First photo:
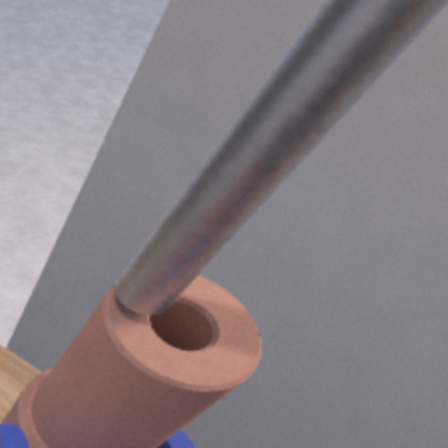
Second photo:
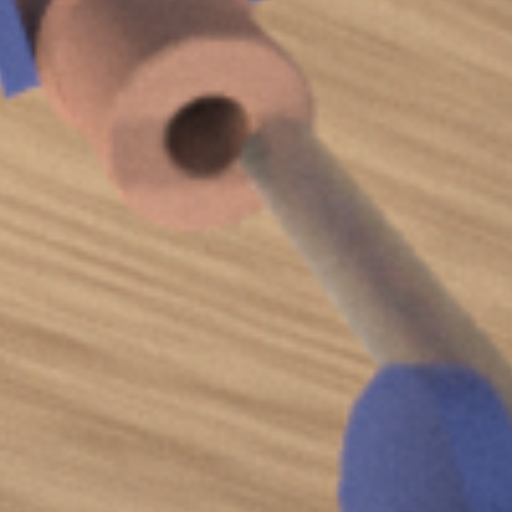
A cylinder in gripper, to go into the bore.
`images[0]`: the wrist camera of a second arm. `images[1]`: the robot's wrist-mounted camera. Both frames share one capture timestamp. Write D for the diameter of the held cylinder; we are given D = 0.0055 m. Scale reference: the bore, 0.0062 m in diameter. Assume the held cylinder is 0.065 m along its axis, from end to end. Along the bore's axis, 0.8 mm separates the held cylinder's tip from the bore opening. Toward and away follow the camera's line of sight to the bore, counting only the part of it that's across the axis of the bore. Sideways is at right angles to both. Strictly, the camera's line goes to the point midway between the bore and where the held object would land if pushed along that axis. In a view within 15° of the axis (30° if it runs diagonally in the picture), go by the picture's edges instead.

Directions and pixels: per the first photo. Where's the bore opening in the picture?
(183, 323)
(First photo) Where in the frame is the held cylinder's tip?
(139, 296)
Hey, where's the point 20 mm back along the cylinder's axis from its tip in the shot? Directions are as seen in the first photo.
(299, 103)
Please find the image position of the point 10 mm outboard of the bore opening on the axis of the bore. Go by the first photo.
(255, 249)
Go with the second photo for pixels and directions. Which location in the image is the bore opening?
(209, 136)
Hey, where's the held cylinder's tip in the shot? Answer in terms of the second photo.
(277, 152)
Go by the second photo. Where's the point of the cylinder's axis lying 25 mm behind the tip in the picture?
(400, 311)
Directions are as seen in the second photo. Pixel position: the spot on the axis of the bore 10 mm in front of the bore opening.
(248, 190)
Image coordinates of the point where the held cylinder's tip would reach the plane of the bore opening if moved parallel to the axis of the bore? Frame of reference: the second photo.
(274, 147)
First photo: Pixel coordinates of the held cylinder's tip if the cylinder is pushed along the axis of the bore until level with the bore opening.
(135, 301)
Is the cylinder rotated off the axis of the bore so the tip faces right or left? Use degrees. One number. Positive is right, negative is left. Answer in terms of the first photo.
-1
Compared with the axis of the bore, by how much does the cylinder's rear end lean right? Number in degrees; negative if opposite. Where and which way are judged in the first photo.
1
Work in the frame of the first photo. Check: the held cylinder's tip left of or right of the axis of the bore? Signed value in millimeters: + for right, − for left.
-4.8
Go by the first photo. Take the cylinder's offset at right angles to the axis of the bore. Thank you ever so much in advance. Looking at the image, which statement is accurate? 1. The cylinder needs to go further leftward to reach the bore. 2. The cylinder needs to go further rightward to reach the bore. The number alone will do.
2
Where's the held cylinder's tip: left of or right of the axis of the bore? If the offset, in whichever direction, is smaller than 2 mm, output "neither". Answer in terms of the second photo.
right
